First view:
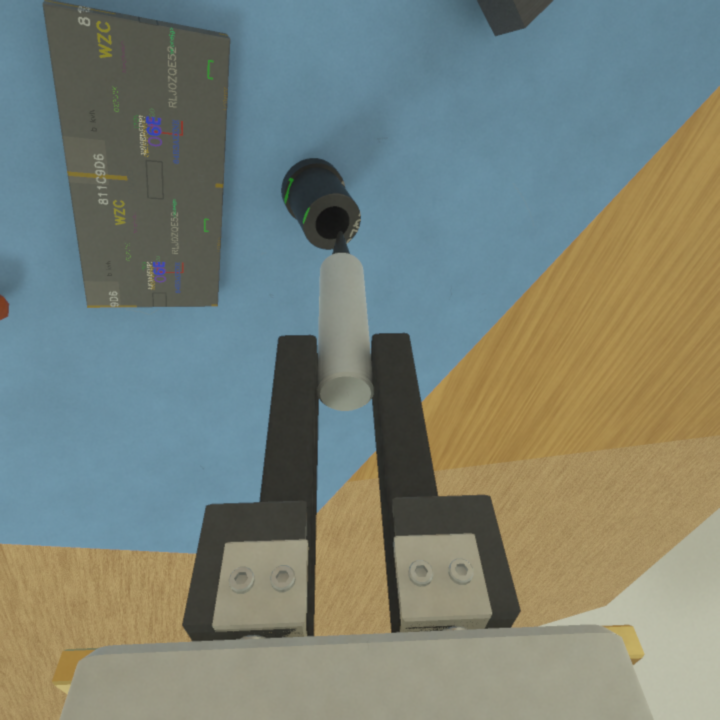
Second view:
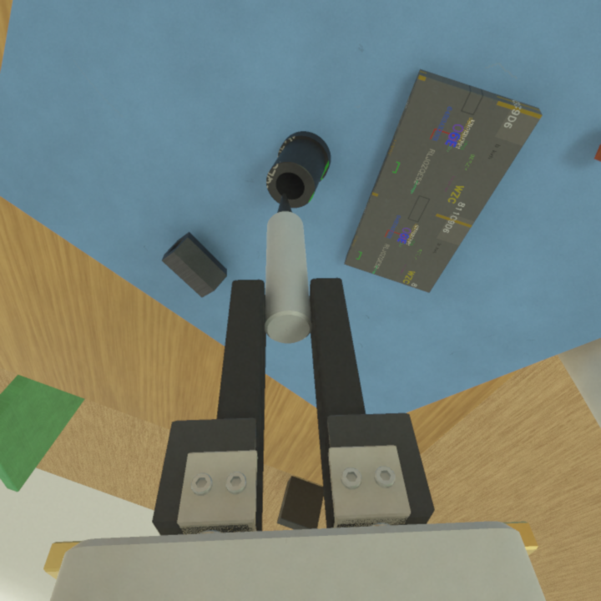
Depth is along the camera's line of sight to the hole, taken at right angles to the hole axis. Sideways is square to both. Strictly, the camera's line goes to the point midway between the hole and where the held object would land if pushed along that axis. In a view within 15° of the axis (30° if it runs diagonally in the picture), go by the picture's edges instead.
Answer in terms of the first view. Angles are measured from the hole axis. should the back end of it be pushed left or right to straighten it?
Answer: right
